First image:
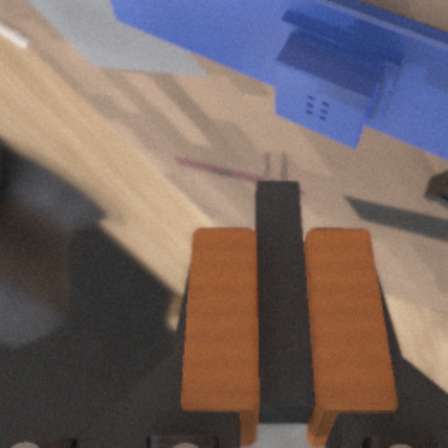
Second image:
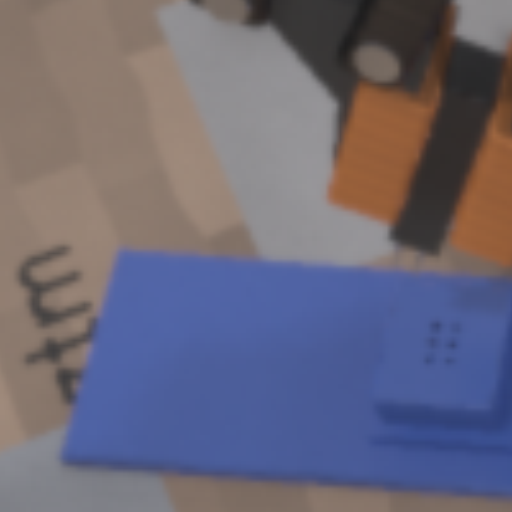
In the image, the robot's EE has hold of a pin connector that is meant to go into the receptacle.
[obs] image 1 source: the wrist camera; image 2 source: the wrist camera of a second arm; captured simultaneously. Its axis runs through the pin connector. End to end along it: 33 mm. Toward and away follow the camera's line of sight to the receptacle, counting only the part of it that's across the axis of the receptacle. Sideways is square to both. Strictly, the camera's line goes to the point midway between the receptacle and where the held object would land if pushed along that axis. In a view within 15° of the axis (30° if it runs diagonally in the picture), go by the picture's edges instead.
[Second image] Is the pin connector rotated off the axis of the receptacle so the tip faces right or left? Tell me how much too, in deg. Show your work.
Tip at [407, 253]
30 mm back along its center line: [468, 87]
If it were straight, that would be at [329, 97]
The difference has a component of 129.9 px right
At about 9.03 px/mm, that's 129.9 / 9.03 = 14.4 mm
Its tail end leans asin(14.4 / 30) = 29° that way, so its tip points left
So: Left, 29°
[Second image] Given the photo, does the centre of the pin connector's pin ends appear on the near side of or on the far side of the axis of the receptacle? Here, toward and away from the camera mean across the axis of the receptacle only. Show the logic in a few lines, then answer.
The second image: tip at [407, 253], receptacle at [442, 342]
The first image: tip at [274, 163], receptacle at [317, 108]
Let g be the gap along the axis, d the offset away from the second image's camera, and s the offset to the right in the second image
s ≈ 1.1 mm
In the second image it looks 11.5 mm out along the axis: 0.57 g + 0.82 d = 11.5
In the first image it looks 10.2 mm out along the axis: 0.89 g - 0.34 d - 0.29 s = 10.2
Solving: g = 13.6 mm, d = 4.6 mm
So: Far side
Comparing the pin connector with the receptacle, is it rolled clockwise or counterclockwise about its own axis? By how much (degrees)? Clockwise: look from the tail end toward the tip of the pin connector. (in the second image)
Counterclockwise, 1°
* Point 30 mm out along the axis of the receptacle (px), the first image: [234, 277]
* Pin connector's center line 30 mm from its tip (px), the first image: [284, 386]
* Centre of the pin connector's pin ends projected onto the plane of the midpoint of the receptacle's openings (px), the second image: [437, 312]
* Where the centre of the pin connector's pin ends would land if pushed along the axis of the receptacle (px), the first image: [310, 92]
